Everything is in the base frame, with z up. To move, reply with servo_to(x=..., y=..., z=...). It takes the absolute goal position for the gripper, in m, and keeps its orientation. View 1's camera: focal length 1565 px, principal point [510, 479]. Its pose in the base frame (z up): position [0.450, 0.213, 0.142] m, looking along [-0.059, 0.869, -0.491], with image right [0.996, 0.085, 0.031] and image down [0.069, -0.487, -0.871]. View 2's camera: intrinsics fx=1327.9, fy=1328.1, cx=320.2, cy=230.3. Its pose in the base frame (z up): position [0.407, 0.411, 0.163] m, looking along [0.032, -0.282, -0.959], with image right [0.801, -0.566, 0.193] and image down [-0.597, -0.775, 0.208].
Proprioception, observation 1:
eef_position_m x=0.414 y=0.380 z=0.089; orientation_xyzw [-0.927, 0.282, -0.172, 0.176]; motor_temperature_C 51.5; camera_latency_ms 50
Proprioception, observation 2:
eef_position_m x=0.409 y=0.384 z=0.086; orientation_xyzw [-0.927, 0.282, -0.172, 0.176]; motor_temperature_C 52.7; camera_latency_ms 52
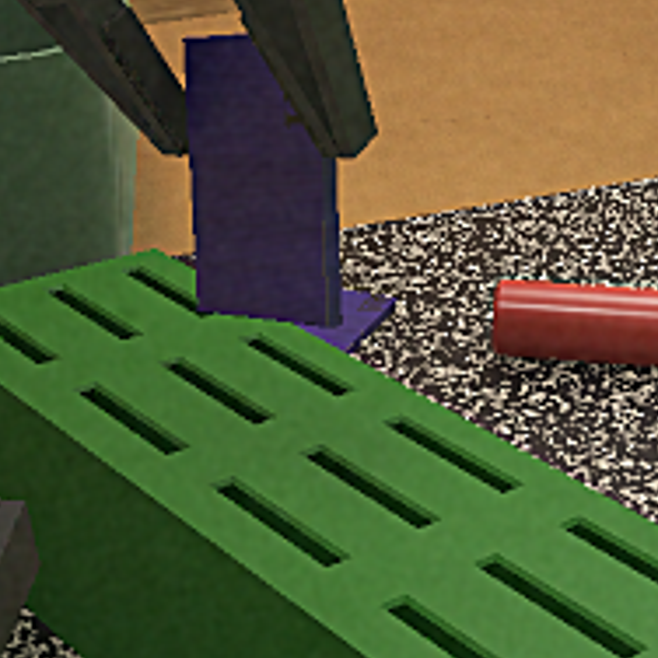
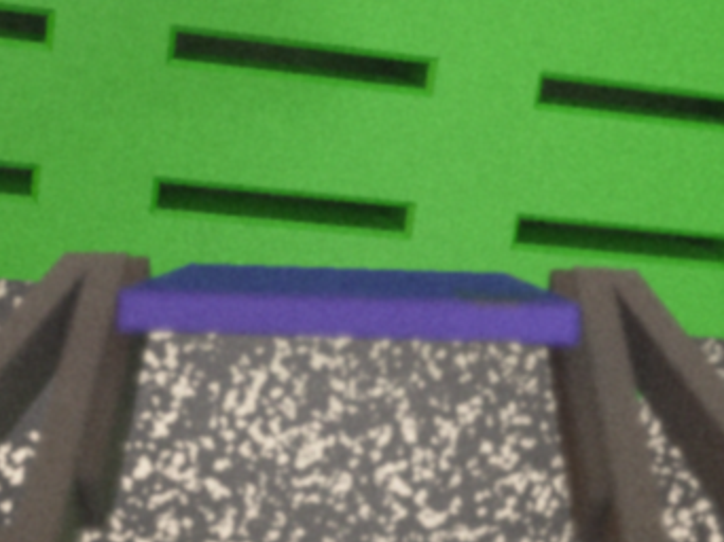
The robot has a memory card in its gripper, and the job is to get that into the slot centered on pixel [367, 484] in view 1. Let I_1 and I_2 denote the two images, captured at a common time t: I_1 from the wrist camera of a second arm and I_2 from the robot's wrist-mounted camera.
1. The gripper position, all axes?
x=0.409 y=0.384 z=0.086

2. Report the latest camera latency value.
52 ms

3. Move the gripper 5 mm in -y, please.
servo_to(x=0.409, y=0.379, z=0.086)

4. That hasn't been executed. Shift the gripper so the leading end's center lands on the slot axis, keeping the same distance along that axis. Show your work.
Now at x=0.409 y=0.384 z=0.086
Move by x=0.010 y=0.011 z=0.000
x: 0.409 + 0.010 = 0.419
y: 0.384 + 0.011 = 0.395
z: 0.086 + 0.000 = 0.086
=> servo_to(x=0.419, y=0.395, z=0.086)
